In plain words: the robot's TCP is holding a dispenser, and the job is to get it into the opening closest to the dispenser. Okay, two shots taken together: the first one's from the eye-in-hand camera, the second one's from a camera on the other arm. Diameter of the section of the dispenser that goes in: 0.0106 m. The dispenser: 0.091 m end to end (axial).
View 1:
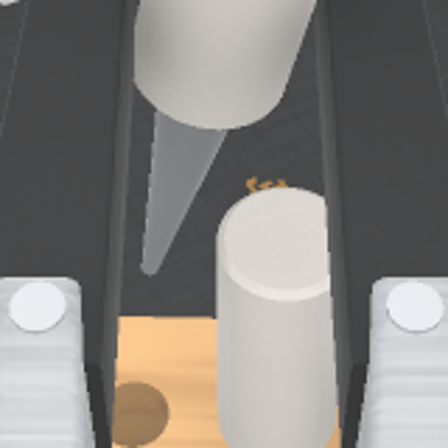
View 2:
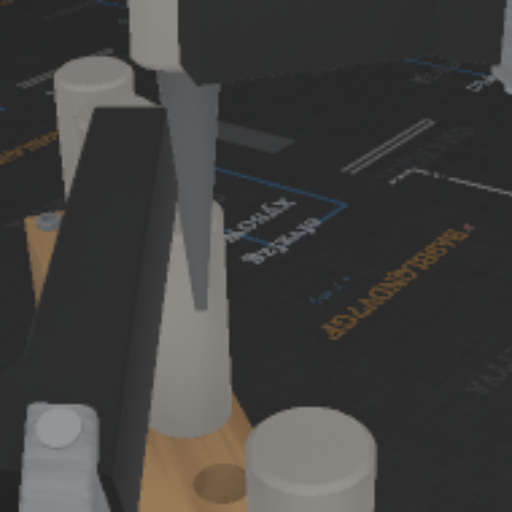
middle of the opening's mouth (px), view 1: (133, 414)
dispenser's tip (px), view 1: (149, 268)
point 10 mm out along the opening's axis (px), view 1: (130, 380)
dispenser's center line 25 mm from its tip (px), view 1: (179, 163)
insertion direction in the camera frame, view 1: [0.00, 0.71, 0.70]
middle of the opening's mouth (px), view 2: (222, 483)
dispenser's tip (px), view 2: (201, 309)
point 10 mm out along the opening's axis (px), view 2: (220, 444)
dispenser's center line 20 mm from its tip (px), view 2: (194, 199)
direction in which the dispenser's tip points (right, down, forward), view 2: [0.01, 0.95, 0.31]
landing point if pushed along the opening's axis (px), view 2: (211, 471)
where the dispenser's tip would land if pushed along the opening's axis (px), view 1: (158, 409)

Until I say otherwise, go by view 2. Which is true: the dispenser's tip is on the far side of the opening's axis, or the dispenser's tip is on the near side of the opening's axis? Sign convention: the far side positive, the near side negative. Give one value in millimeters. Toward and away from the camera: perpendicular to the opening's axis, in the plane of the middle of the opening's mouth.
3.5

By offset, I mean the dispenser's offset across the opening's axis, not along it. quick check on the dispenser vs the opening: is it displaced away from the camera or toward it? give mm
away from the camera, 3.5 mm

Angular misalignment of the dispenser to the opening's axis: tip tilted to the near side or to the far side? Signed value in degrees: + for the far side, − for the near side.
-11

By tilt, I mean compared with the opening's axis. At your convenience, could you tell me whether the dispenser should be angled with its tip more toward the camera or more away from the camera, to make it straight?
Away

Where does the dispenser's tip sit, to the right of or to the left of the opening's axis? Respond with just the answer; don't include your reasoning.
left

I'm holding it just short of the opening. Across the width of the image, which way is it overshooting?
To the left.
